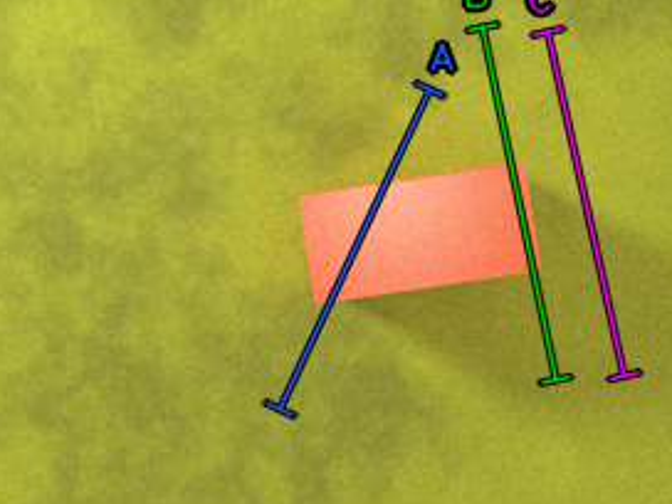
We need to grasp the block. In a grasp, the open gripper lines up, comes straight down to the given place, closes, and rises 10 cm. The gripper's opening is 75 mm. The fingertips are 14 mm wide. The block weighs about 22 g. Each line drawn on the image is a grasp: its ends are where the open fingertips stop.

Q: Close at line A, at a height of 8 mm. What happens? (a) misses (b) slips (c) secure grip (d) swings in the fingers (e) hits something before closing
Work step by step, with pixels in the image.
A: Open fingertips: (279, 409) and (429, 89)
Way in: clear.
The fingers overlap it by 19 mm from their tips.
Width at the pads: 29 mm
Once gripped, the pads press on it head-on.
Weight: about 22 g
Center of mass: (417, 228), 12 mm horizontally from the middle of where it's gripped
The pads can hold that.
Answer: c
